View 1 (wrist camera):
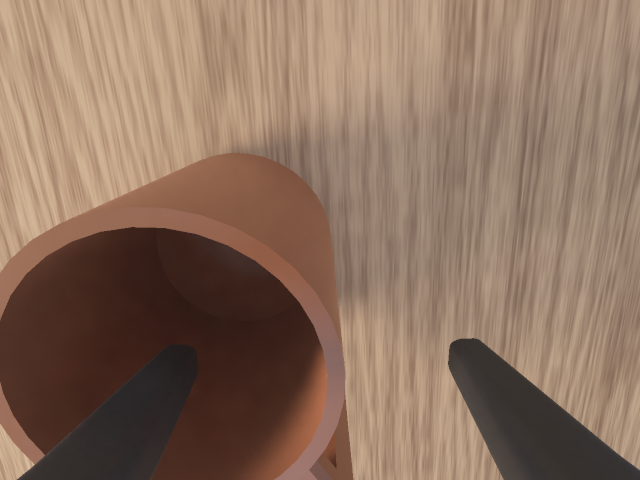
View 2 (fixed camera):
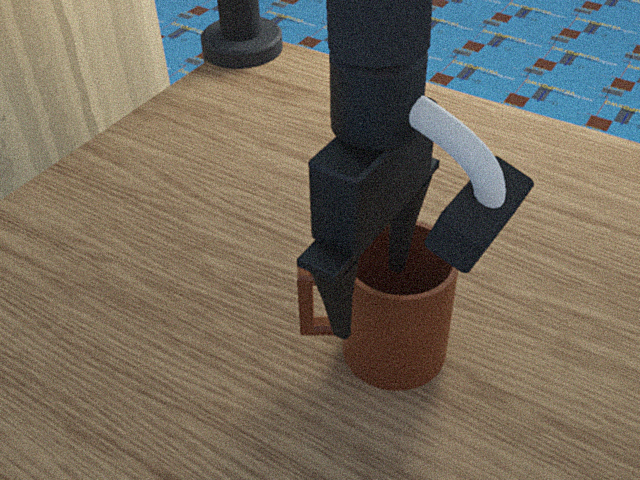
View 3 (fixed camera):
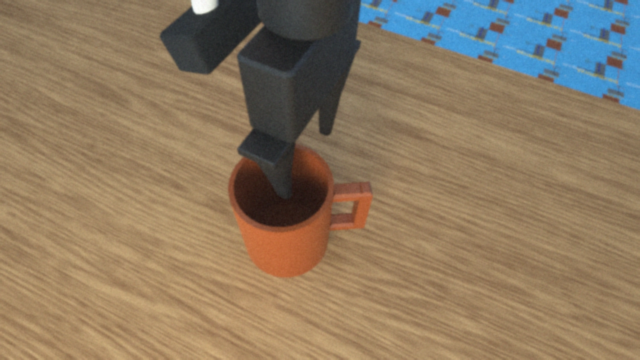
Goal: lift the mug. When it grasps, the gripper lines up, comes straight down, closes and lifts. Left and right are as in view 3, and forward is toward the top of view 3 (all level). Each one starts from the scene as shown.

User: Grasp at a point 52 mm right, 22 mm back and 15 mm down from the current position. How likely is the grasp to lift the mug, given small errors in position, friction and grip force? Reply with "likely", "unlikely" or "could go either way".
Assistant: unlikely

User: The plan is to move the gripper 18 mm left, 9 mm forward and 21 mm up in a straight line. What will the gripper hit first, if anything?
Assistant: Nothing

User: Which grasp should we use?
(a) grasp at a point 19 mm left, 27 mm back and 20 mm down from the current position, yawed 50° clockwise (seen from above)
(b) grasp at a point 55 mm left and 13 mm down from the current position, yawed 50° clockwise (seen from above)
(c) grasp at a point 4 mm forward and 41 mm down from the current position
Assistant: (c)
